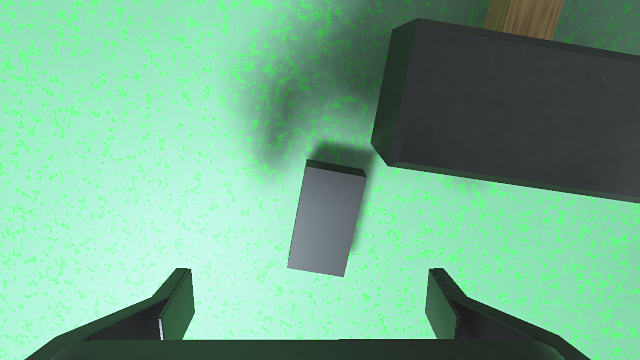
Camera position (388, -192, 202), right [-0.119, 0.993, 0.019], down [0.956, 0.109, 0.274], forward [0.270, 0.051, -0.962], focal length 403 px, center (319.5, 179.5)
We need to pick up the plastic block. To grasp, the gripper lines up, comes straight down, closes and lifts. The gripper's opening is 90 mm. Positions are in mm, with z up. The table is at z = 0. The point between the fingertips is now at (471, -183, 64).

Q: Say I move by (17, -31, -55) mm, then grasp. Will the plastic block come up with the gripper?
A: No

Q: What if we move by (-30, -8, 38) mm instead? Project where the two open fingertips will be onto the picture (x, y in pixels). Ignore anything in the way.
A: (126, 264) and (455, 265)

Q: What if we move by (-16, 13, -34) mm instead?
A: (244, 222) and (440, 223)

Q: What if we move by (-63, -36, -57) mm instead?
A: (154, 102) and (344, 103)

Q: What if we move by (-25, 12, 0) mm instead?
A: (227, 232) and (469, 233)

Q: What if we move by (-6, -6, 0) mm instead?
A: (177, 274) and (413, 274)

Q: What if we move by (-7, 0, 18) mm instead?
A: (178, 302) and (444, 301)
